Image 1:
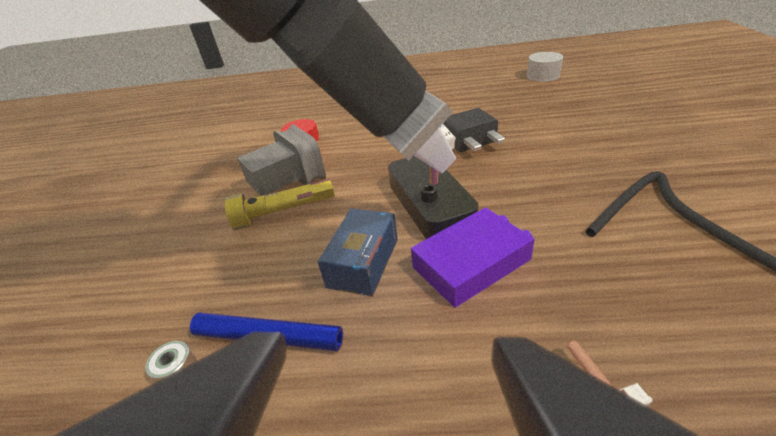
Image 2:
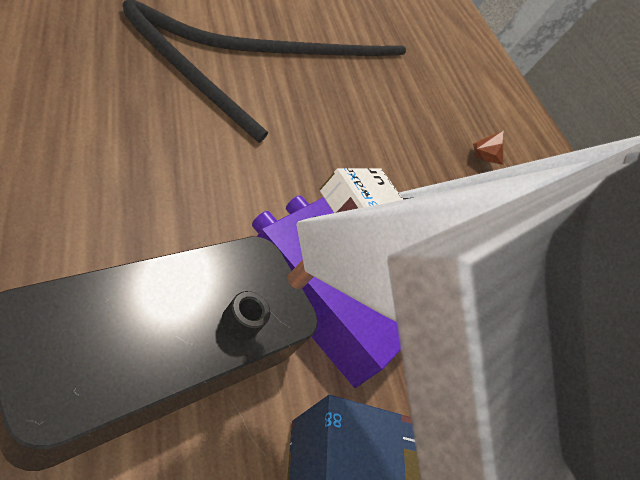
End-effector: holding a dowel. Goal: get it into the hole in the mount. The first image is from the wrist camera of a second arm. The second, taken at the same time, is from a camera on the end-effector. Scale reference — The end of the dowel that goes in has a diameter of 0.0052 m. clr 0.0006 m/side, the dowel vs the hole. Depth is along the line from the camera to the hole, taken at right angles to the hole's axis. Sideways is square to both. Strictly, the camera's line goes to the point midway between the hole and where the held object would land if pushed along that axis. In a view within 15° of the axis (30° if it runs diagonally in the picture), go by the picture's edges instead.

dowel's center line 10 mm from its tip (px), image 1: (434, 169)
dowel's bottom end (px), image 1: (433, 182)

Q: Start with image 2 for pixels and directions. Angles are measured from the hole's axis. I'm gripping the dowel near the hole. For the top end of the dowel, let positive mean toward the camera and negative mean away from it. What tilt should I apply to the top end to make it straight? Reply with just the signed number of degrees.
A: 7

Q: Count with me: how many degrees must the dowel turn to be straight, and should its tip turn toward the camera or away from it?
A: 7 degrees, away from the camera.

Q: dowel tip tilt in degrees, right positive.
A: -3

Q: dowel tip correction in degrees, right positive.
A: 3
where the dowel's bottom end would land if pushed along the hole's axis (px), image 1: (434, 195)
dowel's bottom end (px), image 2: (294, 282)
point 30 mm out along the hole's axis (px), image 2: (303, 245)

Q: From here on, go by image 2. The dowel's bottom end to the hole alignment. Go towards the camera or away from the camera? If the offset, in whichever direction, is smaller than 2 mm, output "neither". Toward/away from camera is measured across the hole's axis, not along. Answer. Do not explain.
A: towards

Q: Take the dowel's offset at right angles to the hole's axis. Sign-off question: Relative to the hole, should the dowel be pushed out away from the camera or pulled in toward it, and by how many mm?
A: In toward the camera, 8.1 mm
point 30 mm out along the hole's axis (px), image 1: (426, 147)
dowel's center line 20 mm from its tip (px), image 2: (338, 237)
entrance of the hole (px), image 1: (428, 188)
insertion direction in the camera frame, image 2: [-0.48, 0.56, 0.67]
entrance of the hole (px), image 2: (251, 308)
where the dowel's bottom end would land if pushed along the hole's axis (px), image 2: (278, 300)

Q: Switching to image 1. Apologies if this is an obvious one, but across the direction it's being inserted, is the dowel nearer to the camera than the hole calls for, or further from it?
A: nearer
